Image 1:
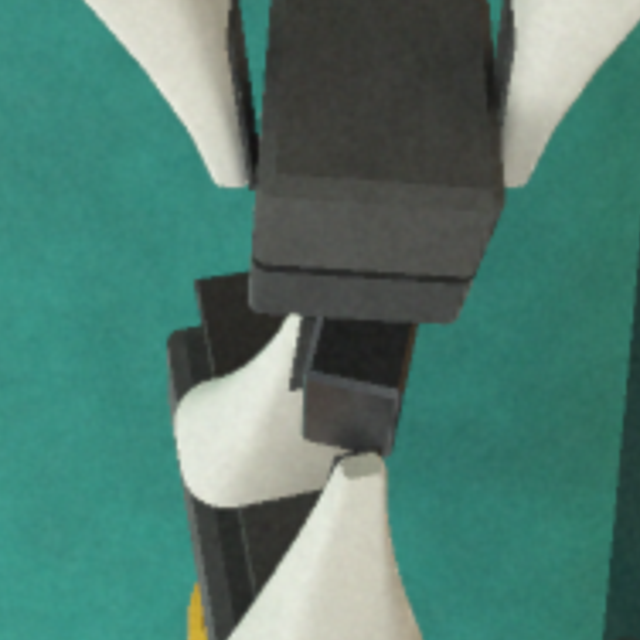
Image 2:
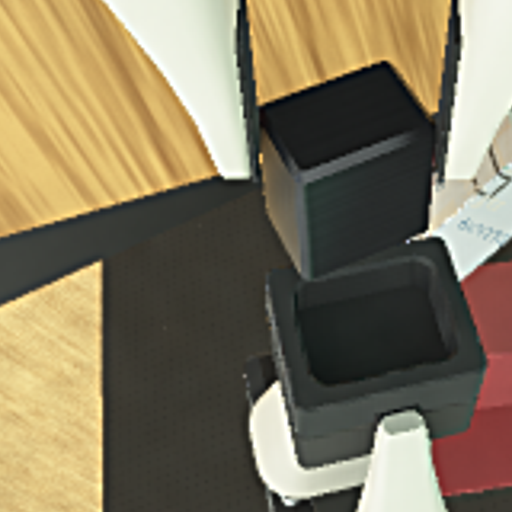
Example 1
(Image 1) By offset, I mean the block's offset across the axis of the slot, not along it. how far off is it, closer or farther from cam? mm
closer, 2 mm

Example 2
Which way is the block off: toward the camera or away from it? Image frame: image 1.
Toward the camera, 2 mm.

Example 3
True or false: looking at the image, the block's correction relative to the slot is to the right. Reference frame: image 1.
False

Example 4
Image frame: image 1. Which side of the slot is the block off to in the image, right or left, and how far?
Right, 5 mm

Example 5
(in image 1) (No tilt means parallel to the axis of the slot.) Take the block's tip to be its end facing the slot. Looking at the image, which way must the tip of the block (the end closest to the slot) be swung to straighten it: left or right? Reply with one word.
right
